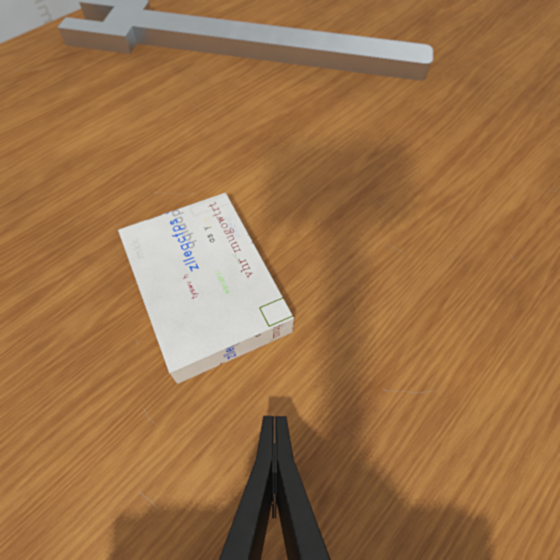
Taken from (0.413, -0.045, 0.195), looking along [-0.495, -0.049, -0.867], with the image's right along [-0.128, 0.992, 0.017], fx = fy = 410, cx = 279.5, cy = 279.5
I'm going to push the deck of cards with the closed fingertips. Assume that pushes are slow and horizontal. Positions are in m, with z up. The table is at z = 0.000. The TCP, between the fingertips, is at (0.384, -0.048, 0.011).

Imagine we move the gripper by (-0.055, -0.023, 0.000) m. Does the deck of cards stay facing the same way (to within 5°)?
No
